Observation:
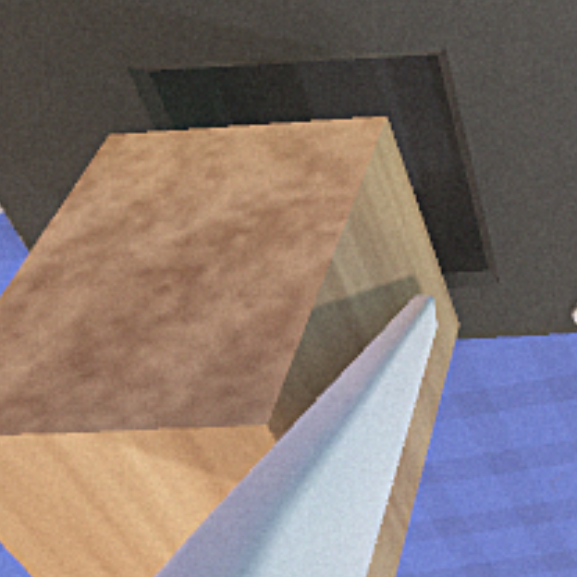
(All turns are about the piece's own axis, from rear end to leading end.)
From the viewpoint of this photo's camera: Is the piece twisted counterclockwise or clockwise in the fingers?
Counterclockwise
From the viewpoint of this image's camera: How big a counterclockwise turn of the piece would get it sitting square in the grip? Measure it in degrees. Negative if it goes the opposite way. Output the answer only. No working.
-6
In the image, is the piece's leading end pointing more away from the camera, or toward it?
Away
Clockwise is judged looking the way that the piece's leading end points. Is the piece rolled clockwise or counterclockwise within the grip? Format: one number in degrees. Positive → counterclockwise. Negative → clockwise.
6
